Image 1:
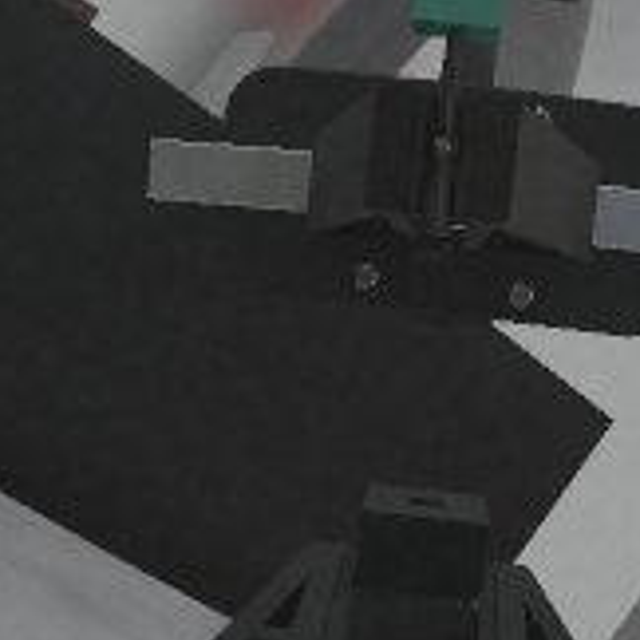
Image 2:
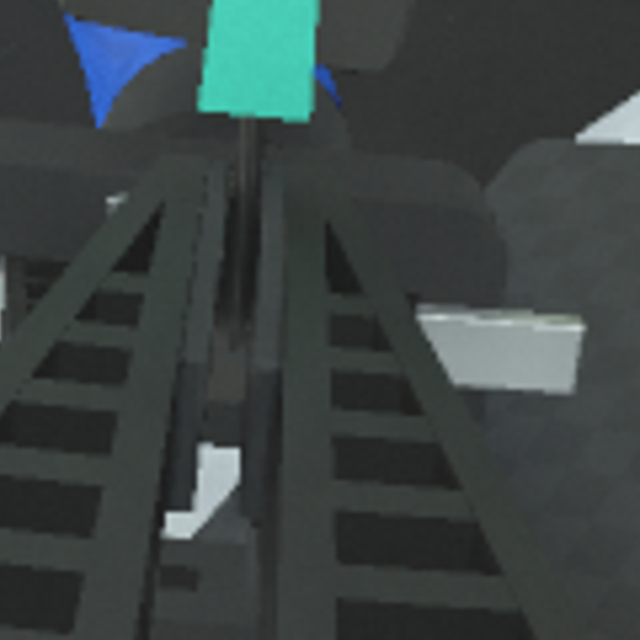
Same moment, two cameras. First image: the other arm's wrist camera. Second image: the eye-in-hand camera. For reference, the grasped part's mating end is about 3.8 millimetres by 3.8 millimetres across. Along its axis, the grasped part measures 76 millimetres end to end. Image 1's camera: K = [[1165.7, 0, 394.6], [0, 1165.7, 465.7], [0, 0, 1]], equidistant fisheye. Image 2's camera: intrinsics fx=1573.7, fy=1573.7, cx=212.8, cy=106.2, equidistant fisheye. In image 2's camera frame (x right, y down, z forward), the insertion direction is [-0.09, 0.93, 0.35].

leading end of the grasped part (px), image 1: (425, 304)
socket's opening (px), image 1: (426, 502)
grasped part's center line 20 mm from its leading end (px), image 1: (445, 130)
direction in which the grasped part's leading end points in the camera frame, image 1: [-0.11, 0.97, 0.20]
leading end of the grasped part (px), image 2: (224, 396)
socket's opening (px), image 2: (179, 577)
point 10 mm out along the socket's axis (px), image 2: (187, 500)
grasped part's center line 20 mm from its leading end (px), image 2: (243, 211)
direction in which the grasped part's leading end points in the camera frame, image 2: [-0.09, 0.93, 0.35]
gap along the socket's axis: 22.8 mm
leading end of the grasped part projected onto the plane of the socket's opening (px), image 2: (205, 580)
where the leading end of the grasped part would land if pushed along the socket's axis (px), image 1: (403, 500)

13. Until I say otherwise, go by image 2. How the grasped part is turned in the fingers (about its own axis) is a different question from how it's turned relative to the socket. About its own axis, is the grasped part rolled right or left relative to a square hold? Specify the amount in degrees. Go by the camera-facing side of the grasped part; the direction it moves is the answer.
Can't tell exactly from this view: somewhere between 14 degrees left and 43 degrees right. I'd look again from closer, or from another side.

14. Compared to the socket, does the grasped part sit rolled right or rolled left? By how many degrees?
Can't tell exactly from this view: somewhere between 44 degrees left and 13 degrees right. I'd look again from closer, or from another side.

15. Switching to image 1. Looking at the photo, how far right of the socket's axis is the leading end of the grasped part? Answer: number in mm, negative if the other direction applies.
-2.7

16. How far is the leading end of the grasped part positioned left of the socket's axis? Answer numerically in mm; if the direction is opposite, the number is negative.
+2.7
